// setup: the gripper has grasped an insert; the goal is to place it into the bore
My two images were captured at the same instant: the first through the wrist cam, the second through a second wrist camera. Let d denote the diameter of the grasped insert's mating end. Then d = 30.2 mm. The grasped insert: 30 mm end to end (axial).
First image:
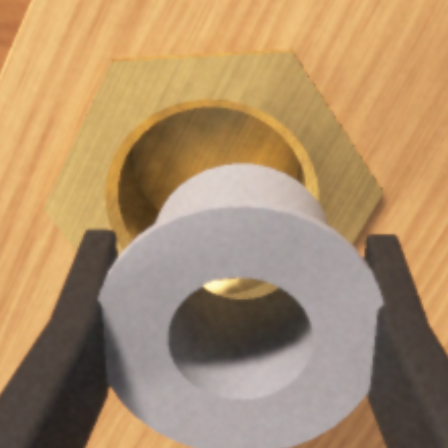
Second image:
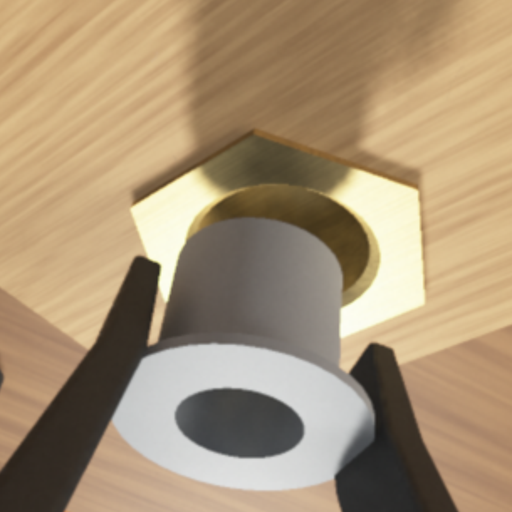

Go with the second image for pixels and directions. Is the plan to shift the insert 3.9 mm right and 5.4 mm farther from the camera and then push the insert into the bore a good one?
Yes. It's already straight, so go ahead.

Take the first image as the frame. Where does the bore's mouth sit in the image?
(211, 201)

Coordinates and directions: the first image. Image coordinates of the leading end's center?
(242, 247)

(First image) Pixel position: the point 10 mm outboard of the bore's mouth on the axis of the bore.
(209, 225)

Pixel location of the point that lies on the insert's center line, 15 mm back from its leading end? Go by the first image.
(241, 289)

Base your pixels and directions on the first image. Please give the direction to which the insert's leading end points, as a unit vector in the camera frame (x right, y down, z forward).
[0.03, -0.28, 0.96]

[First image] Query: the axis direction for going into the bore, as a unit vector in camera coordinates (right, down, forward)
[0.03, -0.29, 0.96]

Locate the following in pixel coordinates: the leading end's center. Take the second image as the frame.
(258, 276)

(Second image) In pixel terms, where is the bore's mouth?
(281, 257)

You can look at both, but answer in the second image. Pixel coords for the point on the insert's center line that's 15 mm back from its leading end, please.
(249, 344)

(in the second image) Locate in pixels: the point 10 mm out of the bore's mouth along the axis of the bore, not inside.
(277, 296)

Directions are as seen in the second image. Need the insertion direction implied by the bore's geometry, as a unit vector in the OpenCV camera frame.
[0.12, -0.66, 0.74]

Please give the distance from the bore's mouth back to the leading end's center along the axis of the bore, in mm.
10.5

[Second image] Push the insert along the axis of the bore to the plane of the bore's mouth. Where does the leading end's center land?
(263, 235)

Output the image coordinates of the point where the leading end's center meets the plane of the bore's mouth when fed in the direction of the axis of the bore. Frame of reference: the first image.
(242, 221)
